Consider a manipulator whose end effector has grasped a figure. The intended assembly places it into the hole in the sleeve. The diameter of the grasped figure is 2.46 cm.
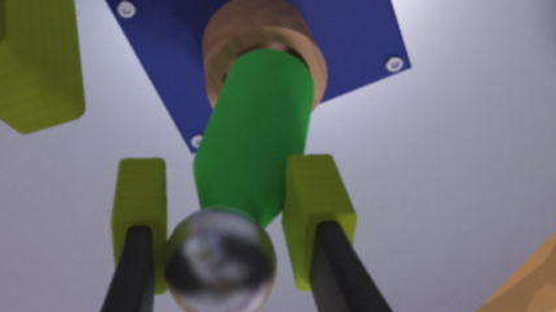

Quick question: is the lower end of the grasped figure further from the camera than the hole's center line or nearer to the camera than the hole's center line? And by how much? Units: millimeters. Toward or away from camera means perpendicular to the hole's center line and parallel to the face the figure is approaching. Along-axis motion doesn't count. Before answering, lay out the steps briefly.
Leading end at (270, 86), hole at (266, 82)
Gap along the axis ≈ 7.0 mm
Pushed straight in, it lands at (266, 75)
Its miss has a component of 7.4 px nearer to the camera
Scale that way ≈ 3.0 px/mm
Offset = 7.4 / 3.0 = 2.5 mm
So: nearer, 2.5 mm
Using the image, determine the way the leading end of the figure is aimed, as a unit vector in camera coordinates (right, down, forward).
[0.26, -0.56, 0.79]
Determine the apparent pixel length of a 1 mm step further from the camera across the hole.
3.0
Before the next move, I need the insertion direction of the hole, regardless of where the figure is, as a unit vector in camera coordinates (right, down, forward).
[-0.02, -0.50, 0.87]
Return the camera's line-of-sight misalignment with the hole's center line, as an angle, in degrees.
29°
